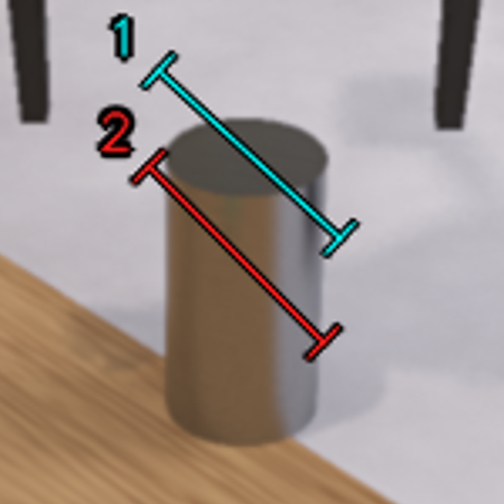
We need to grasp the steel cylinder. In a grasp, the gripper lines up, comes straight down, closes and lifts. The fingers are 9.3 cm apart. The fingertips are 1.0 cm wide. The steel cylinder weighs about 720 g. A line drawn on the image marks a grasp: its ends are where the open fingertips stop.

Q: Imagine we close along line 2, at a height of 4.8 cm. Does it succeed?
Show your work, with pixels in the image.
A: Open fingertips: [149, 166] and [323, 342]
Way in: clear.
The fingers overlap it by 2.5 cm from their tips.
Width at the pads: 3.9 cm
Once gripped, the pads press on it head-on.
Weight: about 720 g
Center of mass: [243, 283], 0.4 cm horizontally from the middle of where it's gripped
The pads can hold that.
Answer: Yes
